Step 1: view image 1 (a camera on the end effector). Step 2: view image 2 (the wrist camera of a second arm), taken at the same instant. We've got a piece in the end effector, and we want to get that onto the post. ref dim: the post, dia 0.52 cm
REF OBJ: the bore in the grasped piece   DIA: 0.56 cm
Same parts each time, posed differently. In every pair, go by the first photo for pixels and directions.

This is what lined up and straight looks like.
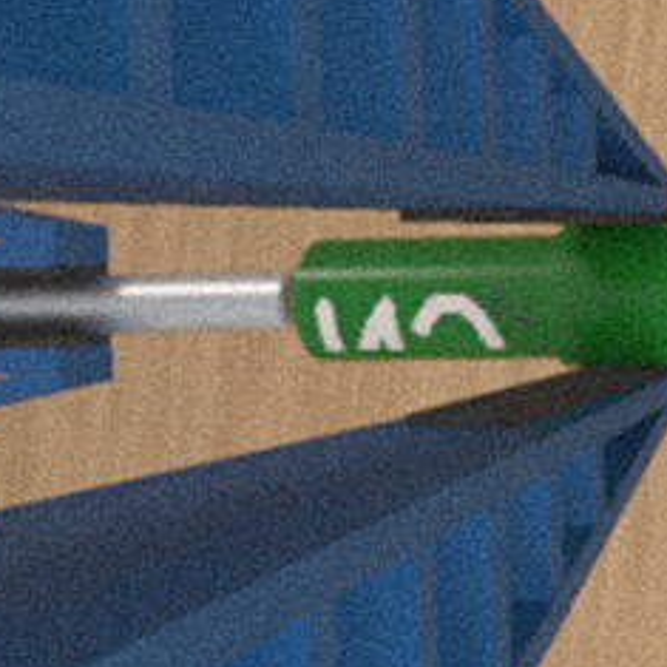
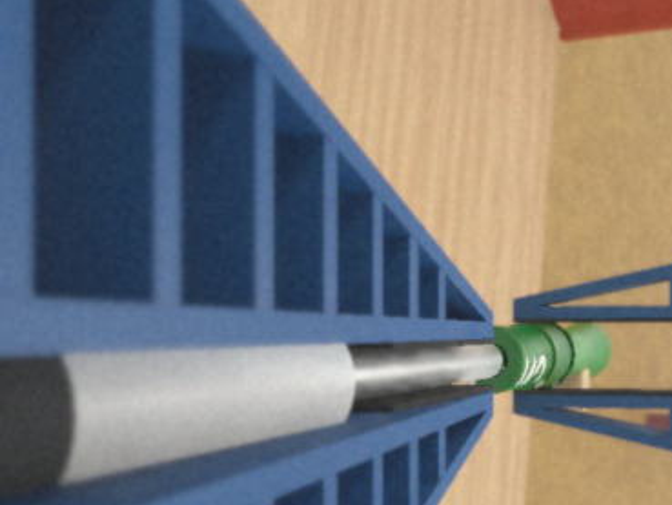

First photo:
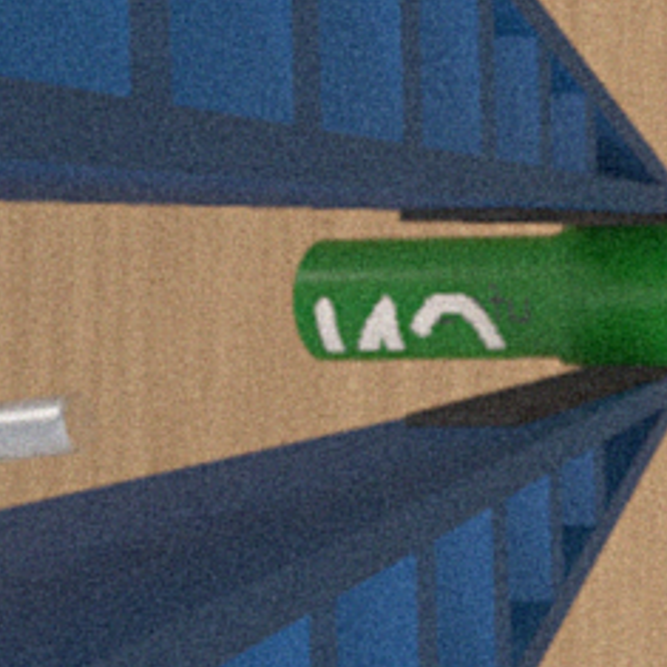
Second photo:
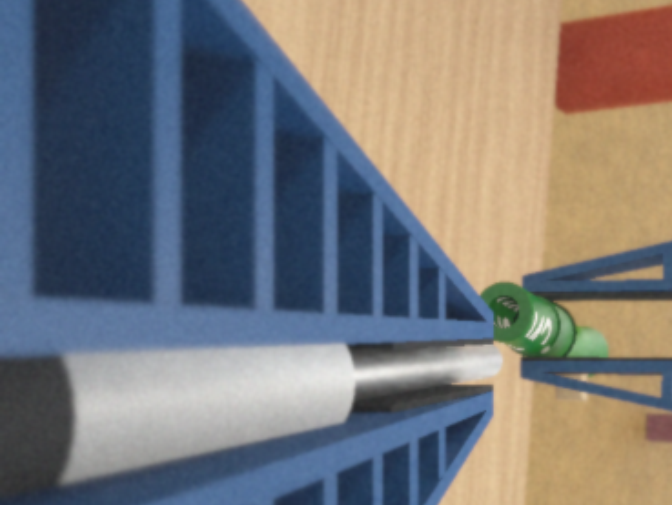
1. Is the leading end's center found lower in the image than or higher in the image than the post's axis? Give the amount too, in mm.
Higher, 7.7 mm
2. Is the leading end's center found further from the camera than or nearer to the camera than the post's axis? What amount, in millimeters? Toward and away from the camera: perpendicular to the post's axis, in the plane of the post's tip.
Further, 2.8 mm
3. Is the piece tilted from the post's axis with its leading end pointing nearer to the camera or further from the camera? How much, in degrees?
0°
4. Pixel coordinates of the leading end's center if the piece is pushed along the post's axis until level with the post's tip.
x=91, y=330
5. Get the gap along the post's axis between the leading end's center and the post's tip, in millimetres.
21.3 mm

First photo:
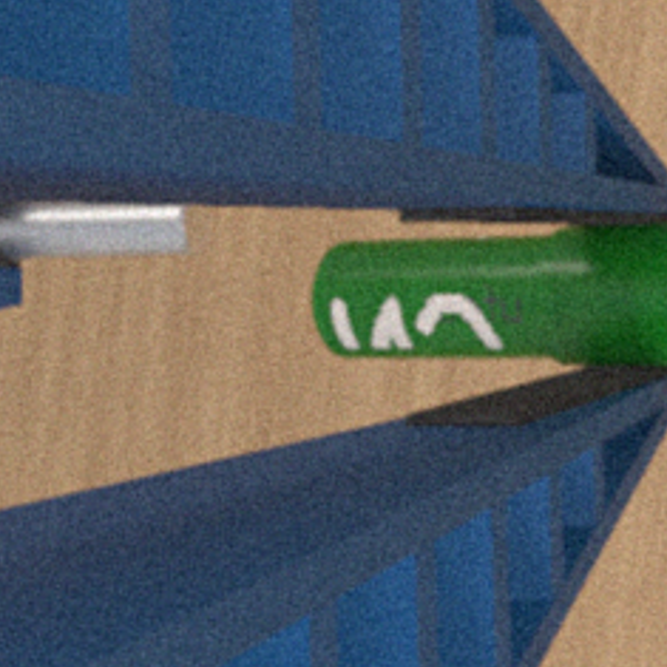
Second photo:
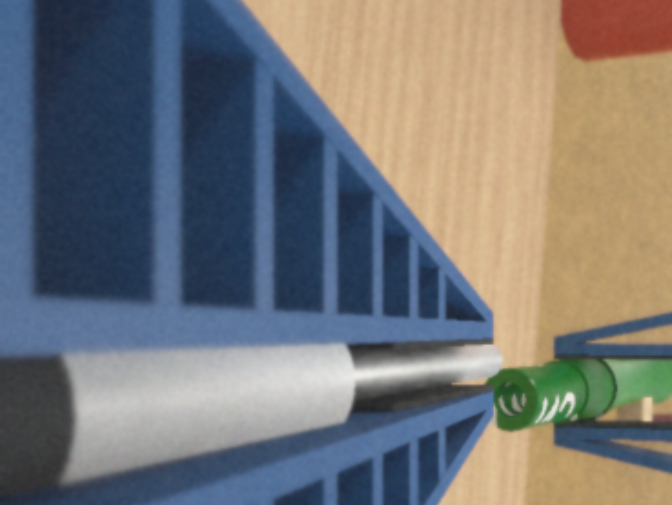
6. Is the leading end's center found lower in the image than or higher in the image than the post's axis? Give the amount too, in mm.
Lower, 6.8 mm
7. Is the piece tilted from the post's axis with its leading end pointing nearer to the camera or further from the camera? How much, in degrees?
Further, 11°
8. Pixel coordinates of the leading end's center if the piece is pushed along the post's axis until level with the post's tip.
x=199, y=302
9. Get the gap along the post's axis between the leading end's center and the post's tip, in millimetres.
13.7 mm

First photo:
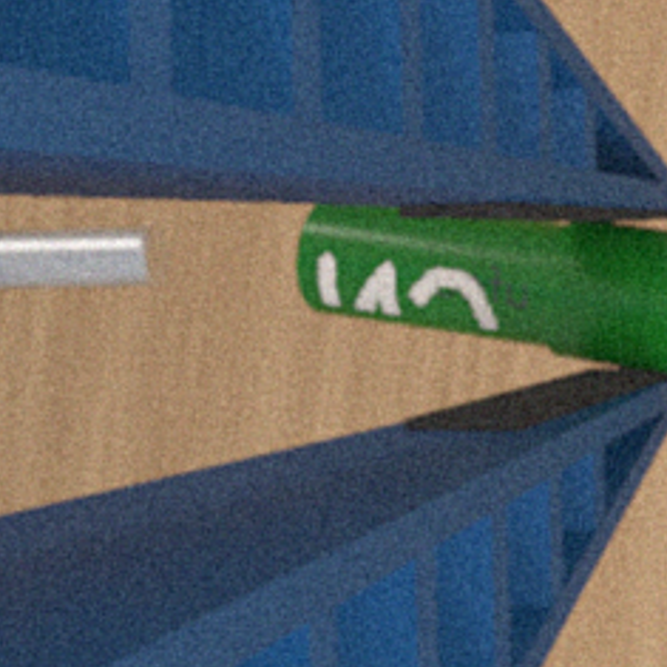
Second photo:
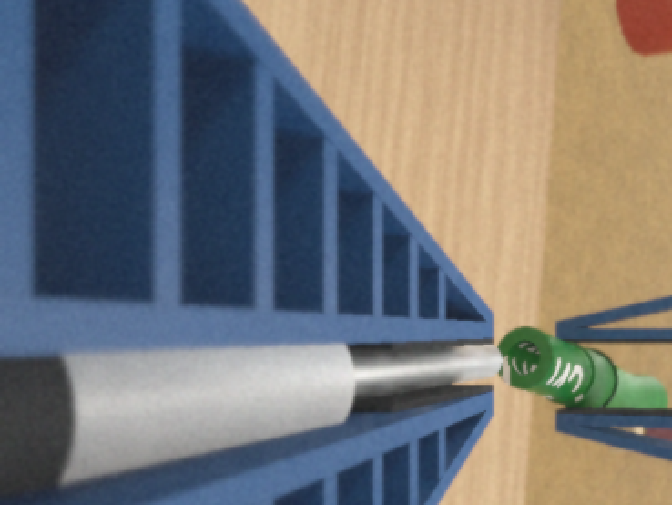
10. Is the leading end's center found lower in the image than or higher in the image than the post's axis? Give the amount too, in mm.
Higher, 0.1 mm
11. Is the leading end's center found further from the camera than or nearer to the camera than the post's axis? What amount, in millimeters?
Nearer, 2.1 mm
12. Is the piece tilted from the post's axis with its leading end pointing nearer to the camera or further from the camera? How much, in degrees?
Further, 7°
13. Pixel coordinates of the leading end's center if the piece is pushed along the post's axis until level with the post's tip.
x=146, y=255
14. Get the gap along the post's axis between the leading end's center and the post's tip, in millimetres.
15.5 mm
